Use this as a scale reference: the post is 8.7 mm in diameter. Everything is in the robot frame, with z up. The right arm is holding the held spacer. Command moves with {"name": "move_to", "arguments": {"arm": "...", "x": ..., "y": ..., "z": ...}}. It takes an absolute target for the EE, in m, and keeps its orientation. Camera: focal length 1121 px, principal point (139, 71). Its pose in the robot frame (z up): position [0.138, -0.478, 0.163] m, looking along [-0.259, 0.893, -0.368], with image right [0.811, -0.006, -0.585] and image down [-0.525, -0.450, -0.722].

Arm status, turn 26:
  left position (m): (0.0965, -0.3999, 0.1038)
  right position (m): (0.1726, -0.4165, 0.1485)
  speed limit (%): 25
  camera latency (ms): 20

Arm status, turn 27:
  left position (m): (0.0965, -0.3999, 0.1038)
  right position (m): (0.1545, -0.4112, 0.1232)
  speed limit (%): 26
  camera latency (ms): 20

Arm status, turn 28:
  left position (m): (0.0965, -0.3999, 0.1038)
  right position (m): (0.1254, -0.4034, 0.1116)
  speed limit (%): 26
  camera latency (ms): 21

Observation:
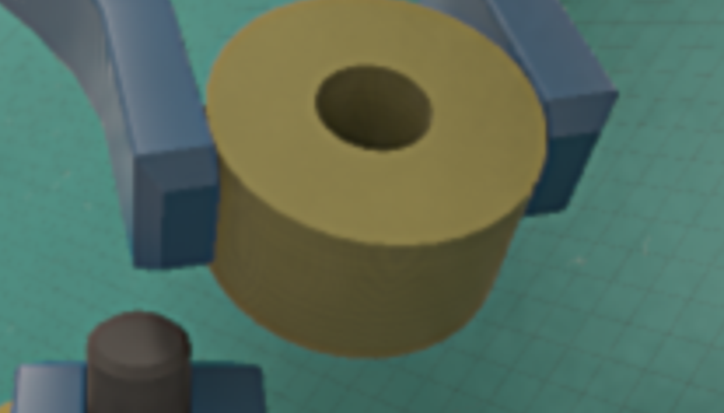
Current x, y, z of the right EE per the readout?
(0.1254, -0.4034, 0.1116)
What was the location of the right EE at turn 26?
(0.1726, -0.4165, 0.1485)
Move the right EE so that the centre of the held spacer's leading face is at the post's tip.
{"name": "move_to", "arguments": {"arm": "right", "x": 0.1081, "y": -0.4125, "z": 0.1187}}
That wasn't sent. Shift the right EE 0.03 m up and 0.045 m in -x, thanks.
{"name": "move_to", "arguments": {"arm": "right", "x": 0.0804, "y": -0.4034, "z": 0.1416}}
